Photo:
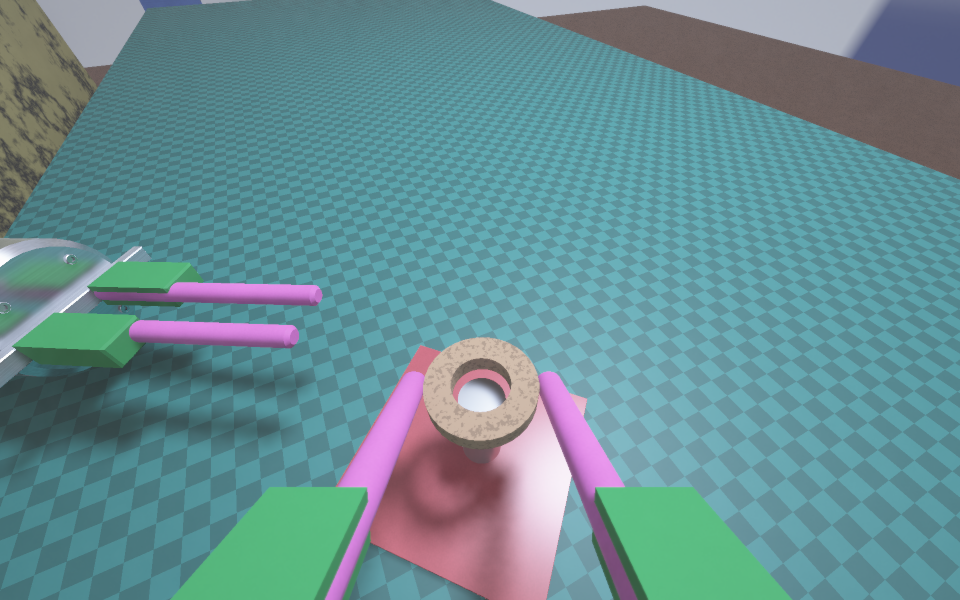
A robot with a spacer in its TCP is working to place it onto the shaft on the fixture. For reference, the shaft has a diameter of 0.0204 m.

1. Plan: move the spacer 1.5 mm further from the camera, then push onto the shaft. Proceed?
No. Swing the spacer's upper end 2° to the right, pivoting on its lower end. Then make that move, and push it straight on.

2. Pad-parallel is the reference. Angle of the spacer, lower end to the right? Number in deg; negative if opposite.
2

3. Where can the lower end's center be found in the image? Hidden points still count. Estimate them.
(481, 394)

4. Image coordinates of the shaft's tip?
(481, 398)

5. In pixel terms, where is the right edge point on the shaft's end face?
(505, 398)

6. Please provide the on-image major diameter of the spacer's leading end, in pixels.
111 px

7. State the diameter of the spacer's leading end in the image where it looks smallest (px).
100 px

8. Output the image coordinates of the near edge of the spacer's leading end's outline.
(481, 449)

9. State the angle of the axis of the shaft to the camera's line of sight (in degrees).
27°

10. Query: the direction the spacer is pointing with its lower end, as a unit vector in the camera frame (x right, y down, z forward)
[0.04, 0.66, 0.75]

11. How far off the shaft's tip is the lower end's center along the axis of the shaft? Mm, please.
7.0 mm

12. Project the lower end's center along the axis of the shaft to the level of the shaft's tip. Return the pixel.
(481, 402)

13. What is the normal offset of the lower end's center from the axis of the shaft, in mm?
1.5 mm
